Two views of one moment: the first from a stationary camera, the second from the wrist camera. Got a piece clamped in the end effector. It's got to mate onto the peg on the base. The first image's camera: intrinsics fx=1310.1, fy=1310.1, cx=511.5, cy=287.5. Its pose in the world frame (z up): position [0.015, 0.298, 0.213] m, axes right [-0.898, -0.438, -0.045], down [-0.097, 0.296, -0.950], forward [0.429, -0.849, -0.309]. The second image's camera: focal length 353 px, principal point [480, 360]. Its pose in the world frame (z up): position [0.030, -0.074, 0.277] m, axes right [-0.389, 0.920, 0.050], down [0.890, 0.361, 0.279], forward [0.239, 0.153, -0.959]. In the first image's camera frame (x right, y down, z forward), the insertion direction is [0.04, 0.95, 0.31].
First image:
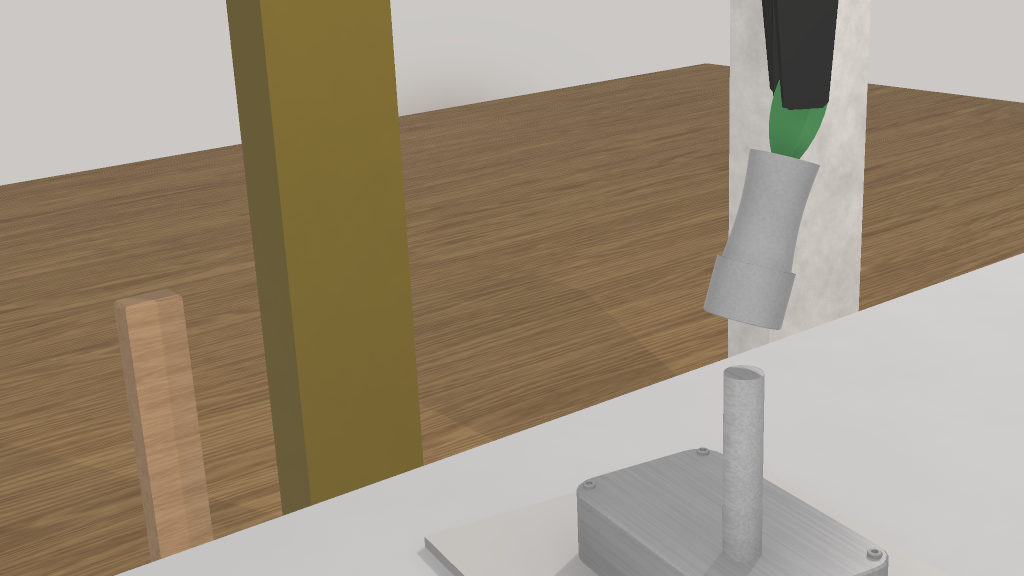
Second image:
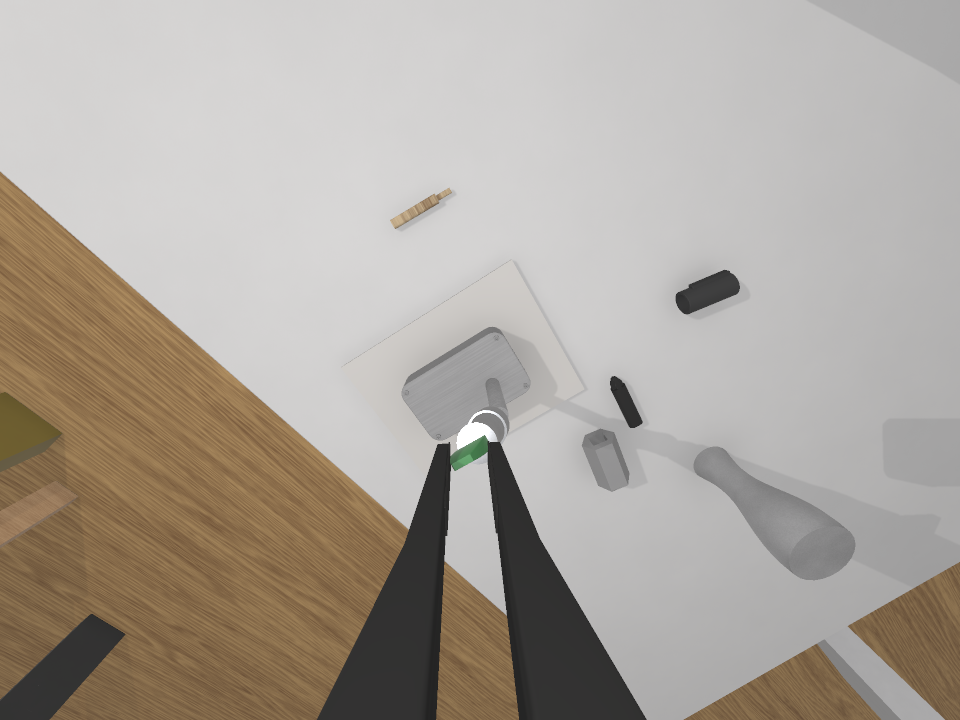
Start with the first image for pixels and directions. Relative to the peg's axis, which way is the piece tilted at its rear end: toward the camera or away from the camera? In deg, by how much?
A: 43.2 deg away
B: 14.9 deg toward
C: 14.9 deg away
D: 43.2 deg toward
C
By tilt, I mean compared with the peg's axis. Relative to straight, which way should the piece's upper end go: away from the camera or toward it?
Its upper end should go toward the camera.
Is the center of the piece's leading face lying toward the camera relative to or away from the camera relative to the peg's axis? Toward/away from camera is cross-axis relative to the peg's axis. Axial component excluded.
Away
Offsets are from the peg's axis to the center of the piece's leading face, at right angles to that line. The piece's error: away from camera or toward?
Away from the camera.
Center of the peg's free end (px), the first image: [744, 372]
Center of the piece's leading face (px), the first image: [741, 319]
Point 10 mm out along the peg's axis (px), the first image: [744, 337]
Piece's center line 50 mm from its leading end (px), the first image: [790, 136]
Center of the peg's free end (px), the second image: [499, 415]
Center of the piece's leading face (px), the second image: [491, 424]
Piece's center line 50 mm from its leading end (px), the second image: [474, 446]
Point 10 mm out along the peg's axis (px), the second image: [501, 422]
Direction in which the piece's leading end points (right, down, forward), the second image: [0.17, -0.01, 0.98]
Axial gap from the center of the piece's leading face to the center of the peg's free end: 12.7 mm
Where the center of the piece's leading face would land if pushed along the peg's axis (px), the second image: [489, 415]
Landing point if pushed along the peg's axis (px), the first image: [741, 363]
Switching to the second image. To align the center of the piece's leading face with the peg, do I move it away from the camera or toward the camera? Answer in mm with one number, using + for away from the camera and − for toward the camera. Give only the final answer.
1.3
